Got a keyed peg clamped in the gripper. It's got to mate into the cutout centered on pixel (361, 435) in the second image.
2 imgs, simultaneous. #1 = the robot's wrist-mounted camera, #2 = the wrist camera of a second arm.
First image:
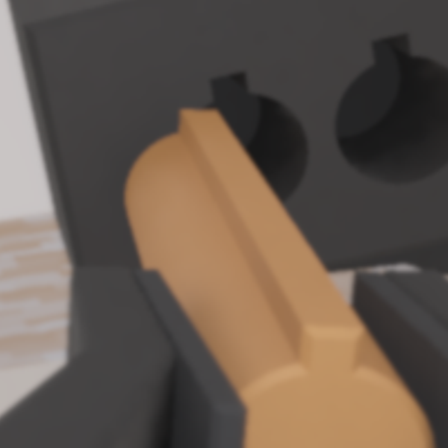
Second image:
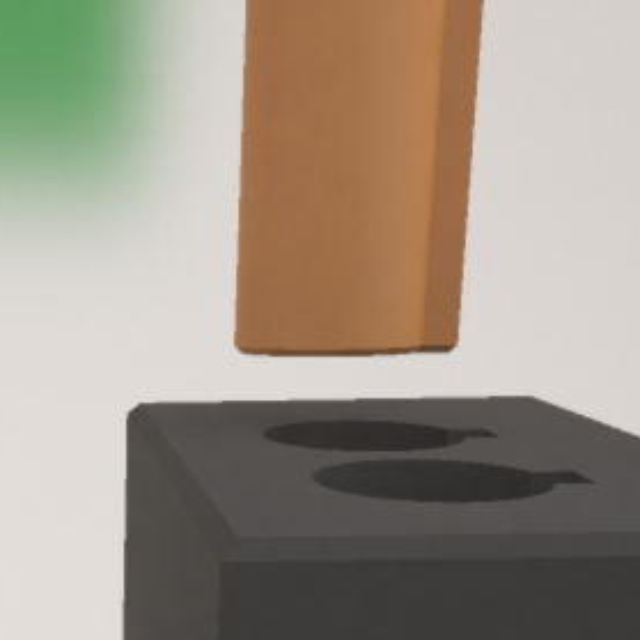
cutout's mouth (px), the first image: (242, 156)
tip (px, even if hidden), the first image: (191, 193)
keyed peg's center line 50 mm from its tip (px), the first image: (261, 342)
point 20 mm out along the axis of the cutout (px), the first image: (280, 197)
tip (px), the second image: (327, 352)
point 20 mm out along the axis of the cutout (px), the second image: (380, 173)
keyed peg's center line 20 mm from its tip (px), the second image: (340, 98)
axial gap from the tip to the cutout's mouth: 5.8 mm
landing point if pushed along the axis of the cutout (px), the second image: (323, 421)
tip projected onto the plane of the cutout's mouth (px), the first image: (183, 182)

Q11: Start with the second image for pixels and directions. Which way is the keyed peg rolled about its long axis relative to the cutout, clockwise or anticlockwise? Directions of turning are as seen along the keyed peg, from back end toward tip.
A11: clockwise

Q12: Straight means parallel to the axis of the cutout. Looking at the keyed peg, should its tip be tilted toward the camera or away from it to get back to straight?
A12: away

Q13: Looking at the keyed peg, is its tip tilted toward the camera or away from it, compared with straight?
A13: toward

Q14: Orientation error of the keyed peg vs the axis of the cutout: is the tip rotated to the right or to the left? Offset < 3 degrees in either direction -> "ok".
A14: ok

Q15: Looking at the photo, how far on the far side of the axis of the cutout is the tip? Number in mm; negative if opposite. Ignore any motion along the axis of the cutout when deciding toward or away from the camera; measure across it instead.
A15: 7.0

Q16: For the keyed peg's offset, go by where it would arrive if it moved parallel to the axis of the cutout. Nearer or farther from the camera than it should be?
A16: farther

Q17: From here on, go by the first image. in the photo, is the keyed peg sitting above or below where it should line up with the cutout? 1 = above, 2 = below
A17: 2

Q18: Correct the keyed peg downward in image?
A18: No
